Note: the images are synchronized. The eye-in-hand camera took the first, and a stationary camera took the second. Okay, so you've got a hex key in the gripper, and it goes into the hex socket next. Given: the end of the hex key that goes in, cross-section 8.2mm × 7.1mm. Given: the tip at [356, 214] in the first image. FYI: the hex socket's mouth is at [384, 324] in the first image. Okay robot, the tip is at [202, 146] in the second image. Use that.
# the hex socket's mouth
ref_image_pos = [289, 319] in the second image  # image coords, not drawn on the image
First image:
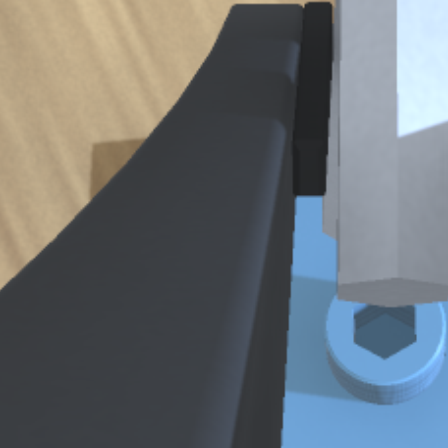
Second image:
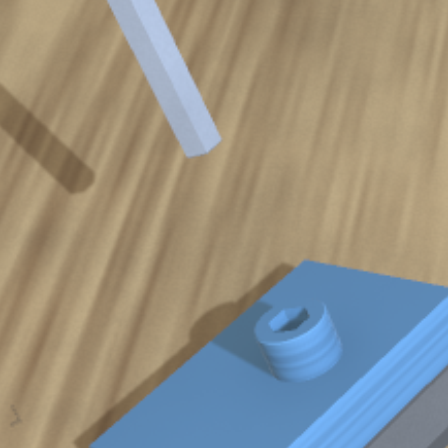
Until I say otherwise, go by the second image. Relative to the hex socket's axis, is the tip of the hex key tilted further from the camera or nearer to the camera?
Further
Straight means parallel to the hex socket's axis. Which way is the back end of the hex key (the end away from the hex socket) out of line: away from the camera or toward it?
Toward it
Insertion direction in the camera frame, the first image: [0.02, 0.41, 0.91]
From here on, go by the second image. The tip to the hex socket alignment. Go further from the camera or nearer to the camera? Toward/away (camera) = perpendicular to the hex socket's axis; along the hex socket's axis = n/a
Nearer
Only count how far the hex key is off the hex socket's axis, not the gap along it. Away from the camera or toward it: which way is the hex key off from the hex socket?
away
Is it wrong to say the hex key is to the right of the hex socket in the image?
Yes
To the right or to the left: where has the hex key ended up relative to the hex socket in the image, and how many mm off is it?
To the left, 1.3 mm
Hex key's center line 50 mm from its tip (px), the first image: [379, 43]
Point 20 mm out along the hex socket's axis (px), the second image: [251, 237]
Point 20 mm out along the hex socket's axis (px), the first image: [381, 274]
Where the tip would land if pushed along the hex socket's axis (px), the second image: [281, 318]
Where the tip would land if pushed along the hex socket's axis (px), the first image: [366, 326]
